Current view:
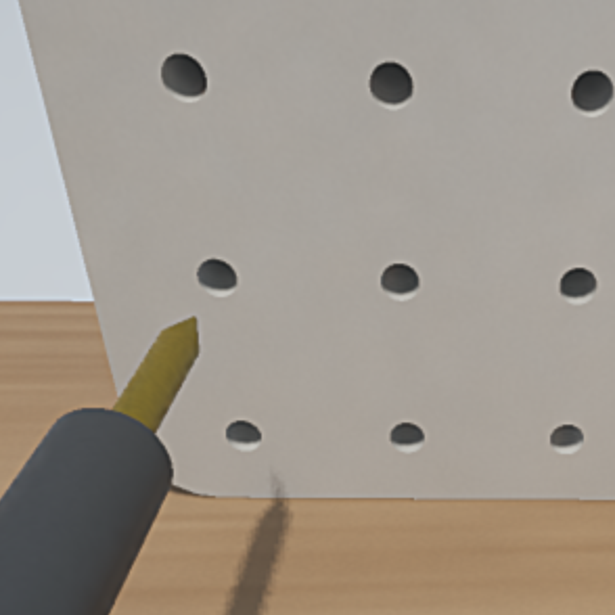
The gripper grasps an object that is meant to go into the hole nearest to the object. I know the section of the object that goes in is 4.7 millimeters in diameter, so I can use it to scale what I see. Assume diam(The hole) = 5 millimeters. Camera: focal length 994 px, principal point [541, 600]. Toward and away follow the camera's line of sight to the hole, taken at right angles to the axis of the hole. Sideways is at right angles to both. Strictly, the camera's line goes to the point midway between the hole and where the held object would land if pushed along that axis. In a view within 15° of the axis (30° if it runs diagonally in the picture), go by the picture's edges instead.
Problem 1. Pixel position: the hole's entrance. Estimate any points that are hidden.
[217, 278]

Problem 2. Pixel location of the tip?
[194, 319]

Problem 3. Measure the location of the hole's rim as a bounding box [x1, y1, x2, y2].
[197, 258, 237, 296]

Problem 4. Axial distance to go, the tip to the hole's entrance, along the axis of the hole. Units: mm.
11.6 mm

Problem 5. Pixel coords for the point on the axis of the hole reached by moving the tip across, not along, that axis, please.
[198, 317]

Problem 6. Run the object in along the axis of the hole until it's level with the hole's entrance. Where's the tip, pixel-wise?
[212, 279]

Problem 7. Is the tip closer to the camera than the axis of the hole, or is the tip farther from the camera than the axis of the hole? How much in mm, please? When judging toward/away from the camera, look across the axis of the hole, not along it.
0.5 mm farther

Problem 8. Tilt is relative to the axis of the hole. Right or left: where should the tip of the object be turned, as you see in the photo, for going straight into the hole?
left

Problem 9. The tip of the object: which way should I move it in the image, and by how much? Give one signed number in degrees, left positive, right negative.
2°
